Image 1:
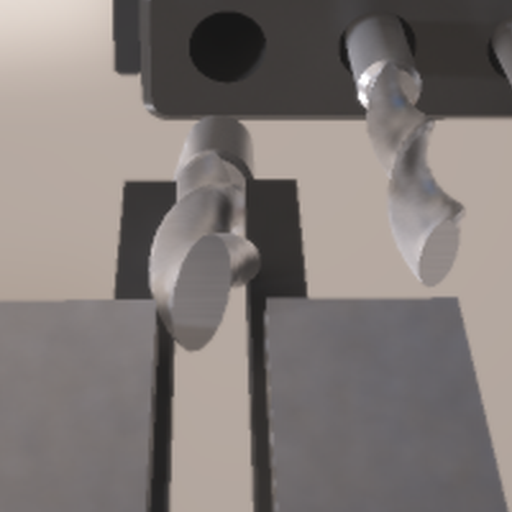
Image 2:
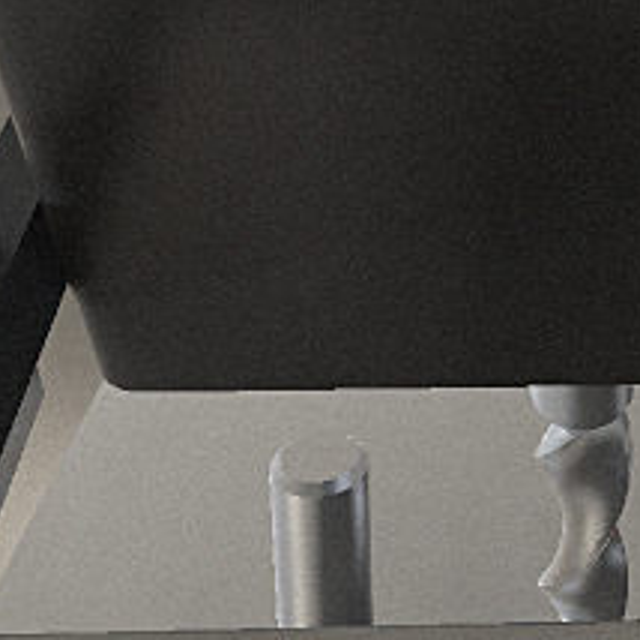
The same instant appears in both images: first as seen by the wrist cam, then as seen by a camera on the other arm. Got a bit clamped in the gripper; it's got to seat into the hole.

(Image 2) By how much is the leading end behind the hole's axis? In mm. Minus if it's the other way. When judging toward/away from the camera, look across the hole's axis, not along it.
2.6

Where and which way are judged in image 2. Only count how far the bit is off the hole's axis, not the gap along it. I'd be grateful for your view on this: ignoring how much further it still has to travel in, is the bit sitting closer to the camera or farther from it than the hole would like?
farther

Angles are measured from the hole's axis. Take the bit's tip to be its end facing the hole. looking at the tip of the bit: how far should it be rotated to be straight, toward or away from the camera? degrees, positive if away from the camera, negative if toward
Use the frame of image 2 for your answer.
-19°

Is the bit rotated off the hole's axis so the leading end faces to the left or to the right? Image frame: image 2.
right

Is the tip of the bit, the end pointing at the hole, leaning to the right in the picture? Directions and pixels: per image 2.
Yes
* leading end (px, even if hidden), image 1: [219, 147]
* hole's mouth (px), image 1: [227, 47]
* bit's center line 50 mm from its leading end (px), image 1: [210, 217]
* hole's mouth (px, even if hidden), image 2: [294, 279]
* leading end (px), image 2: [319, 456]
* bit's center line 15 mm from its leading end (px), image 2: [324, 584]
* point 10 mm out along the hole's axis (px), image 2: [308, 353]
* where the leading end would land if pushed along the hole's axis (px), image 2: [279, 258]
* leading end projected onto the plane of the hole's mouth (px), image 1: [217, 60]
